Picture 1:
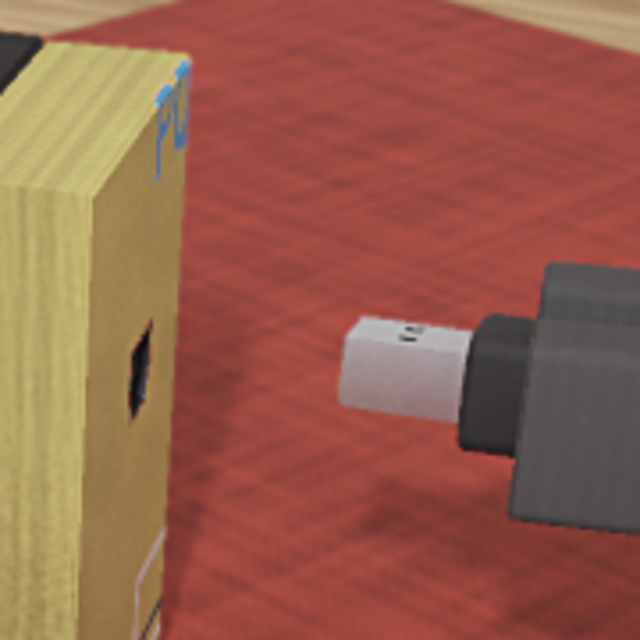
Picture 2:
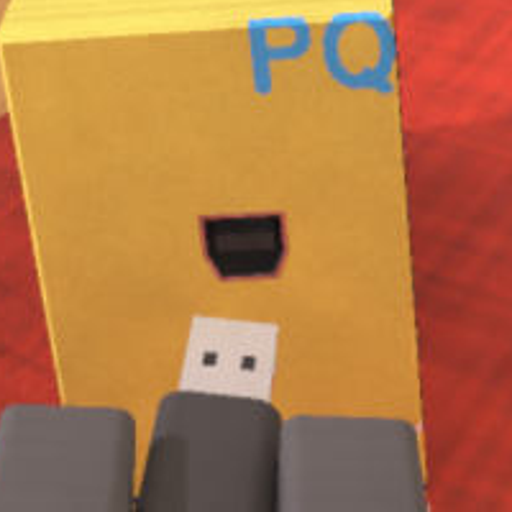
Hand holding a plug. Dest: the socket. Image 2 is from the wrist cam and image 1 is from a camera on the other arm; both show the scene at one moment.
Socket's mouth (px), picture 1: (139, 373)
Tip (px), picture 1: (349, 362)
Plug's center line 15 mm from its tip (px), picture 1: (501, 384)
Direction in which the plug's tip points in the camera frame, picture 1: [-0.93, -0.18, 0.32]
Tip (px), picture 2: (234, 349)
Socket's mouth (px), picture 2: (245, 246)
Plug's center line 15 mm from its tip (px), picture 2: (215, 471)
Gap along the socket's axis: 20.9 mm
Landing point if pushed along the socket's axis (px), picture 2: (244, 216)
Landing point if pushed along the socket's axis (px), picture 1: (141, 336)

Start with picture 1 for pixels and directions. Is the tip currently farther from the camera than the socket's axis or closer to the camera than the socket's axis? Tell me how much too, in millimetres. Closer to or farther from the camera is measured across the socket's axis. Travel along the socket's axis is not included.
Closer, 1.3 mm

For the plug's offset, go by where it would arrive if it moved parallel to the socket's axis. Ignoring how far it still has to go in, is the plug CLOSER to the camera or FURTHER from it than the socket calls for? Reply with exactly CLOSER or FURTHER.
CLOSER

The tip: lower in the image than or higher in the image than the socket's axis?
Higher

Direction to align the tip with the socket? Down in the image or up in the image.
Down

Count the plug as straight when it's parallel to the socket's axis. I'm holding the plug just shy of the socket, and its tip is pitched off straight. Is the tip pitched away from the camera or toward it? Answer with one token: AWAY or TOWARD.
AWAY

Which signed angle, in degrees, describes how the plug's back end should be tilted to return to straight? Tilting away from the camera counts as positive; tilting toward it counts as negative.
+3°

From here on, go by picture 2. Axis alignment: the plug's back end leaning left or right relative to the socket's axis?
Left
